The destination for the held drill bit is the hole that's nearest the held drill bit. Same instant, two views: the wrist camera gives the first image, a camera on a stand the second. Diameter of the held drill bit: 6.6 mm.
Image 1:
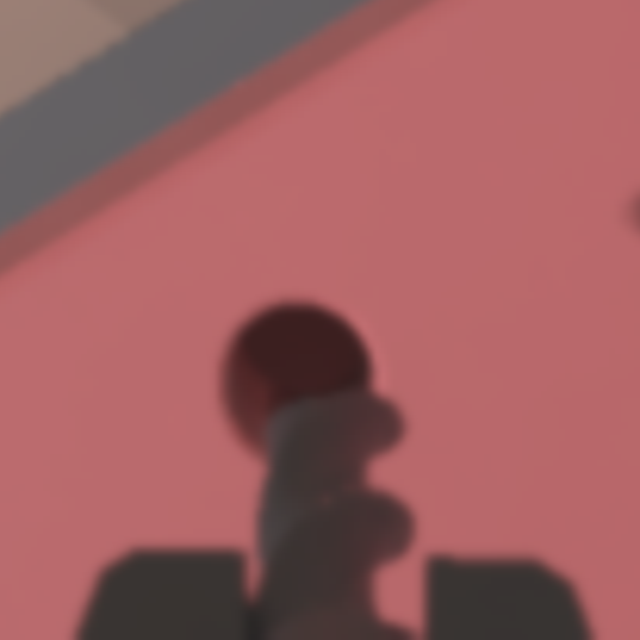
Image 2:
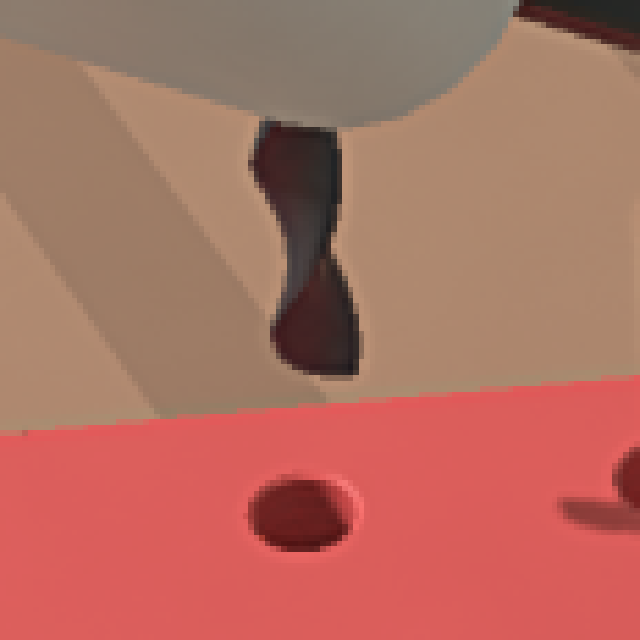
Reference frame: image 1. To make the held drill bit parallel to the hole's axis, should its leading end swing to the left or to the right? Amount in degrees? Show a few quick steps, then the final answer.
Leading end at x=336, y=430
20 mm back along its center line: x=335, y=554
If it were straight, that would be at x=335, y=554
The difference has a component of 0.0 px to the left
At about 25.55 px/mm, that's 0.0 / 25.55 = 0.0 mm
Its back end leans asin(0.0 / 20) = 0° that way
Answer: 0°
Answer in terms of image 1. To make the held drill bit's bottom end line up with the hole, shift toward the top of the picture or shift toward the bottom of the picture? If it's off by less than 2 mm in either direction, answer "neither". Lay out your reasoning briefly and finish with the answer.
Leading end at x=336, y=430, hole at x=300, y=384
Gap along the axis ≈ 15.3 mm
Pushed straight in, it lands at x=336, y=359
Its miss has a component of 25.3 px toward the top of the picture
Scale that way ≈ 20.66 px/mm
Offset = 25.3 / 20.66 = 1.2 mm
Answer: neither
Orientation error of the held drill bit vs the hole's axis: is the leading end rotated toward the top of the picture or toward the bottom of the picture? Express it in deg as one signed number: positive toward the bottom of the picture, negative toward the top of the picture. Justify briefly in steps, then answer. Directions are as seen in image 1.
Leading end at x=336, y=430
20 mm back along its center line: x=335, y=554
If it were straight, that would be at x=335, y=554
The difference has a component of 0.0 px toward the top of the picture
At about 27.95 px/mm, that's 0.0 / 27.95 = 0.0 mm
Its back end leans asin(0.0 / 20) = 0° that way
Answer: 0
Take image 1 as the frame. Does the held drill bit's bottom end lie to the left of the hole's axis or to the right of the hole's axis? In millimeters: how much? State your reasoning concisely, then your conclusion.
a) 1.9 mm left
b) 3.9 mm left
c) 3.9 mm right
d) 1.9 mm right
Leading end at x=336, y=430, hole at x=300, y=384
Gap along the axis ≈ 15.3 mm
Pushed straight in, it lands at x=336, y=359
Its miss has a component of 35.7 px to the right
Scale that way ≈ 19.16 px/mm
Offset = 35.7 / 19.16 = 1.9 mm
Answer: d
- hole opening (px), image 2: x=304, y=511
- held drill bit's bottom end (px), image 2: x=317, y=361
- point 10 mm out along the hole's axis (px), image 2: x=293, y=416
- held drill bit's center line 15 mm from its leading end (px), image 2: x=300, y=208
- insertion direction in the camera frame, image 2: [-0.02, 0.67, 0.74]
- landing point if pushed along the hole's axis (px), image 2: x=334, y=508
